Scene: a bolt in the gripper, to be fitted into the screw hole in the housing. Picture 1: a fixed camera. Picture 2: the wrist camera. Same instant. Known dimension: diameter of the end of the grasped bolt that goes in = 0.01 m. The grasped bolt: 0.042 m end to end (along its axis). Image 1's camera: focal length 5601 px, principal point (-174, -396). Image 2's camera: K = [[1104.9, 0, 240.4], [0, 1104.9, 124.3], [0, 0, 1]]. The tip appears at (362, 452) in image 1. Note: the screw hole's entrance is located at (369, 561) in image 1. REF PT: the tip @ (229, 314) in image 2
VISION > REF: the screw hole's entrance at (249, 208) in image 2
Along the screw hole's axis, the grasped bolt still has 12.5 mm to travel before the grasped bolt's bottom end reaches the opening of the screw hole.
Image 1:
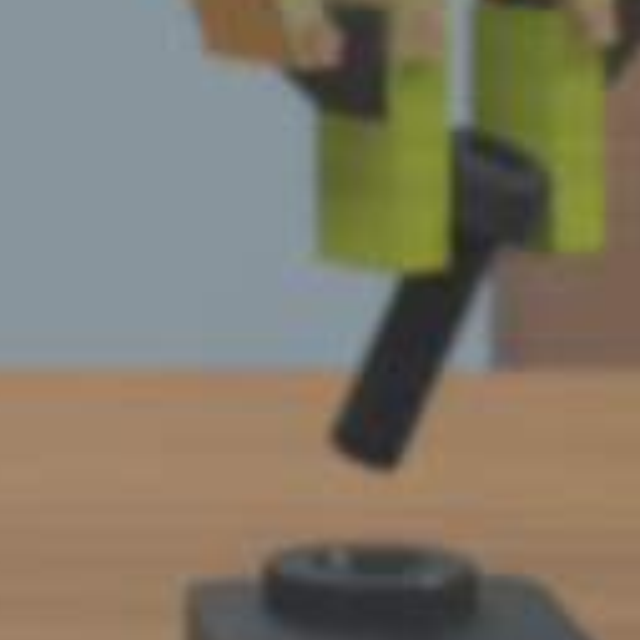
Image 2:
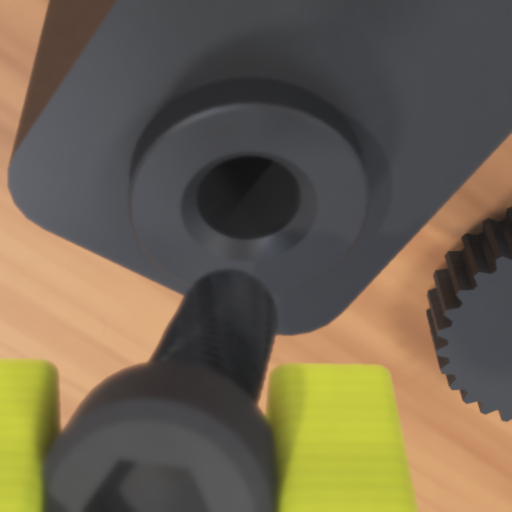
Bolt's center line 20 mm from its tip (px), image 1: (426, 312)
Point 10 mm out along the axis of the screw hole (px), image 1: (369, 479)
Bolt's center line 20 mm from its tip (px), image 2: (200, 389)
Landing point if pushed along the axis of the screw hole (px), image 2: (226, 236)
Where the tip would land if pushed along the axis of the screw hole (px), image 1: (362, 553)
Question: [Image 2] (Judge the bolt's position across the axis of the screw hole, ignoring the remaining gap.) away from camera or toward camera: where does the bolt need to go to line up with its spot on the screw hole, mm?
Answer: toward camera, 4 mm
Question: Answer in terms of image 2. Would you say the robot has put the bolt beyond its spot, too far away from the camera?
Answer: Yes
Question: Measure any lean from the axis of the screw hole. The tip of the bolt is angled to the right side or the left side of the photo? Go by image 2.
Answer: It is angled to the right side.
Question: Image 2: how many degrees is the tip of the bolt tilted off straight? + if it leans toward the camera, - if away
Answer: -25°
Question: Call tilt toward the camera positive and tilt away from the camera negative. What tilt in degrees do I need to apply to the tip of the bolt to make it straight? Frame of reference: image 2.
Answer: +25°
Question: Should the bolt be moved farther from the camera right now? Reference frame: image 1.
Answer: No
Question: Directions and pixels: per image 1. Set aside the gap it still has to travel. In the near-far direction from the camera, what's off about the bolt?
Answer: It's too far from the camera.
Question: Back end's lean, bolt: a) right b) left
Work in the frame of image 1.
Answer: a
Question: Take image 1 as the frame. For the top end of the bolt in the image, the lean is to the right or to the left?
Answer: right
